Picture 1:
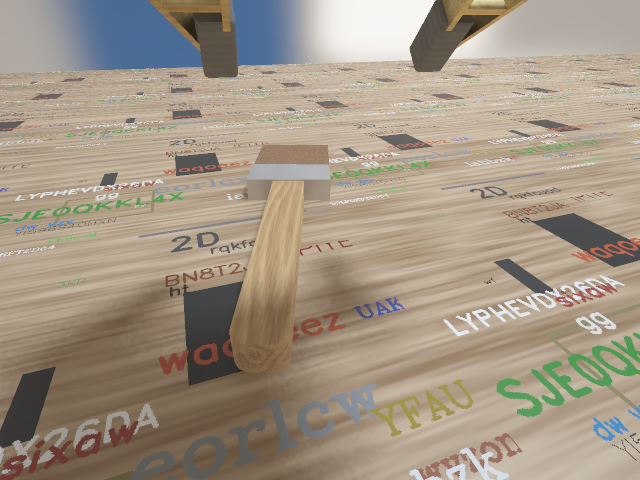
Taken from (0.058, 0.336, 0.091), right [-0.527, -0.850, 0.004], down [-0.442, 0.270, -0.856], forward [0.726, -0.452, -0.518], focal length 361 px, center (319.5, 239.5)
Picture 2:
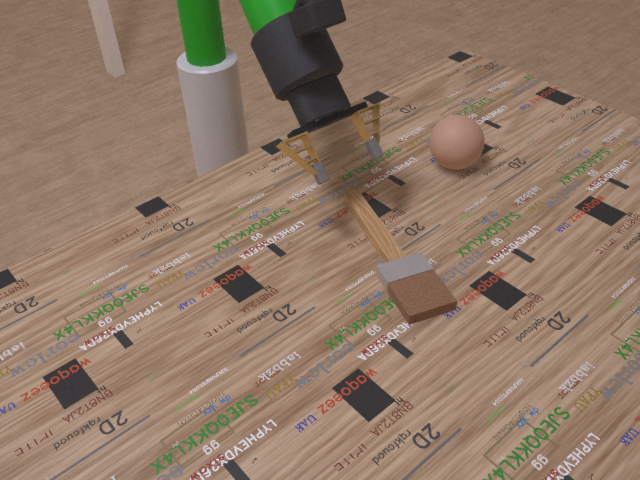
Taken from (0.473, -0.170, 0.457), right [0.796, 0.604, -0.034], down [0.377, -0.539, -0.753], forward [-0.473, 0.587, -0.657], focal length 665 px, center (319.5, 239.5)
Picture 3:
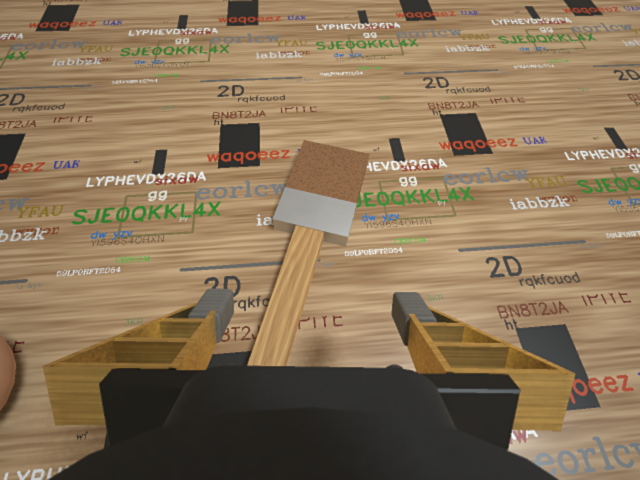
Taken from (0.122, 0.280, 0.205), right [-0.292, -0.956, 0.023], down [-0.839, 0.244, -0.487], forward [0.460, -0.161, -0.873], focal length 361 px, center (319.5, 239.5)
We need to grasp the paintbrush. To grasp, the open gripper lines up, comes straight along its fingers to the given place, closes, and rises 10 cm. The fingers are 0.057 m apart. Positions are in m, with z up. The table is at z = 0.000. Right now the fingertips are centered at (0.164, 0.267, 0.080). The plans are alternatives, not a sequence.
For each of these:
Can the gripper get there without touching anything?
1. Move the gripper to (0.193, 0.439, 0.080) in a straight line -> Yes
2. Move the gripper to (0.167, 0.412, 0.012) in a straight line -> No
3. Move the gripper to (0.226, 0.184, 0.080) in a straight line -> Yes
